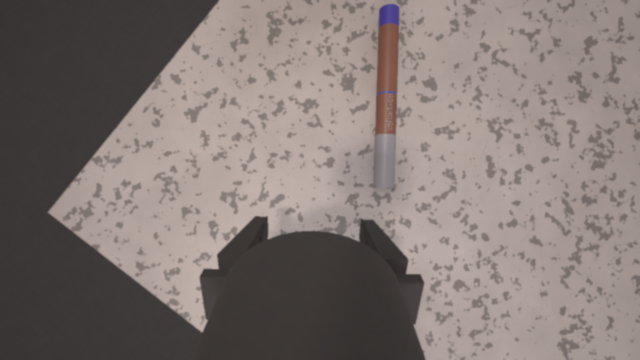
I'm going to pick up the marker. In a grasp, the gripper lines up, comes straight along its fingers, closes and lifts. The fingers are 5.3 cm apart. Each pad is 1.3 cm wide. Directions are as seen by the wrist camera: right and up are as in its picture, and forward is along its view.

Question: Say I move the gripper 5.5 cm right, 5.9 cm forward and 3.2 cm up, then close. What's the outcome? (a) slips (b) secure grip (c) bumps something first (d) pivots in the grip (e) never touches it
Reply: b

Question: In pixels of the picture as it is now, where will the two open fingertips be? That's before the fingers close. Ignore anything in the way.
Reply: [352, 172] and [420, 174]

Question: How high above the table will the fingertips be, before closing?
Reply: 0.8 cm

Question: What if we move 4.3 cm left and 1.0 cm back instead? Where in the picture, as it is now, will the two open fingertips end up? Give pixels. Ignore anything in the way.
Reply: [187, 228] and [284, 230]

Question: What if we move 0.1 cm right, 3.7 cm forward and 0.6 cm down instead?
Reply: [279, 226] and [354, 228]
